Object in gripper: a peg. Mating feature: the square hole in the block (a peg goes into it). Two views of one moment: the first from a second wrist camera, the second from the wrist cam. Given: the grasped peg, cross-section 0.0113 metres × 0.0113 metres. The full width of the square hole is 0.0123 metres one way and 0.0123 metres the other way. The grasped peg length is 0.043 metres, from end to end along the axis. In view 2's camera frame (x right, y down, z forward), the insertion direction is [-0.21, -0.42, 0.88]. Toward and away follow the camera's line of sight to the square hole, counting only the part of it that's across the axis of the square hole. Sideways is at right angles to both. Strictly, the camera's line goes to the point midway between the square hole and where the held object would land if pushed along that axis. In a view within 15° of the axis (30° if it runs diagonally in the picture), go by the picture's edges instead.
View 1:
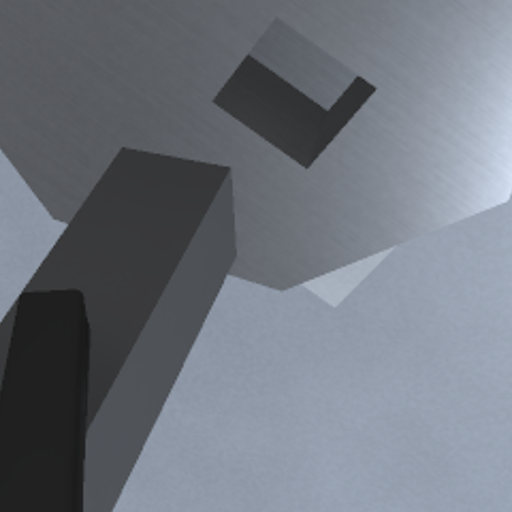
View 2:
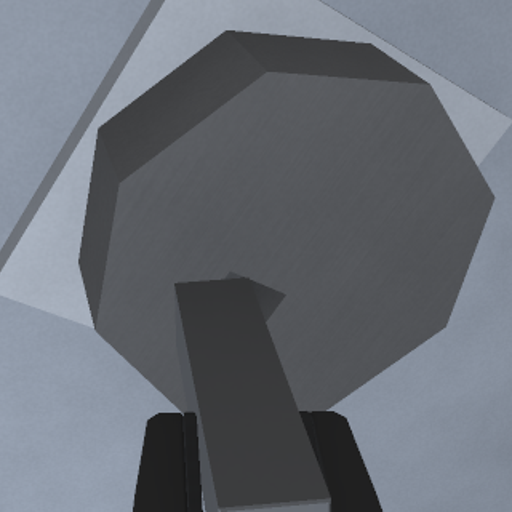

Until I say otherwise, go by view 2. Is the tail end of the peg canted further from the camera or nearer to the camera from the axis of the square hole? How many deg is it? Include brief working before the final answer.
If it were straight, the peg would be seen about 42° from end-on
It's seen about 34° from end-on
Its tail end leans 42 - 34 = 8° nearer to the camera, so its tip points further from the camera
Final answer: nearer, 8 degrees
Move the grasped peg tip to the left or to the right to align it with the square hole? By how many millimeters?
right, 3.9 mm
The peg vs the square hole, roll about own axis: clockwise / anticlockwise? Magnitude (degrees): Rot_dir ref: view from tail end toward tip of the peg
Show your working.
Across its tip, its midline runs from (175, 314) to (248, 308)
Matched to the square hole, that would run from (180, 296) to (242, 326)
So it's rolled about 33° anticlockwise
Final answer: anticlockwise, 33 degrees
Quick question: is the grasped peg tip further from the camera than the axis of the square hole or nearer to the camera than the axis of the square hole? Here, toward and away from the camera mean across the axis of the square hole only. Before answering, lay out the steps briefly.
View 2: tip at (212, 311), square hole at (238, 310)
View 1: tip at (181, 200), square hole at (292, 95)
Let g be the gap along the axis, d the offset away from view 2's camera, and s the offset to the right in view 2
s ≈ -3.9 mm
In view 2 it looks -1.7 mm out along the axis: 0.68 g + 0.74 d + 0.02 s = -1.7
In view 1 it looks 13.9 mm out along the axis: 0.48 g - 0.58 d - 0.66 s = 13.9
Solving: g = 9.9 mm, d = -11.3 mm
Final answer: nearer
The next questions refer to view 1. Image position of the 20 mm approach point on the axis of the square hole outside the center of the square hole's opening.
(247, 198)
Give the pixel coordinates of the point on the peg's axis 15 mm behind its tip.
(118, 307)
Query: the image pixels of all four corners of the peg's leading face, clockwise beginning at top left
(123, 145), (232, 165), (237, 254), (134, 232)
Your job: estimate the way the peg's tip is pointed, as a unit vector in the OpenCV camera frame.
[0.36, -0.53, 0.77]
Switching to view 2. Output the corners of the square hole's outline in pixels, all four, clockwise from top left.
(229, 271), (286, 294), (247, 347), (190, 326)
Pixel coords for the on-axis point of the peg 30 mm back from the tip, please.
(250, 455)
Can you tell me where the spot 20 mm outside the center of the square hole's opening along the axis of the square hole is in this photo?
(282, 394)
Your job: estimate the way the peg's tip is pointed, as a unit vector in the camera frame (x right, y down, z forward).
[-0.07, -0.34, 0.94]
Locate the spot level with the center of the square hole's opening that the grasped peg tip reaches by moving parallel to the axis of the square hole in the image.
(194, 273)
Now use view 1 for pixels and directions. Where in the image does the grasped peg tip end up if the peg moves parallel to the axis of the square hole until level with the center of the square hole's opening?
(207, 151)
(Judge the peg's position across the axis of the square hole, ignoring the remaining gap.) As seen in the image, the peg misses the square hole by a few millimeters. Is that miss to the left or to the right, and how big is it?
To the left, 5.4 mm
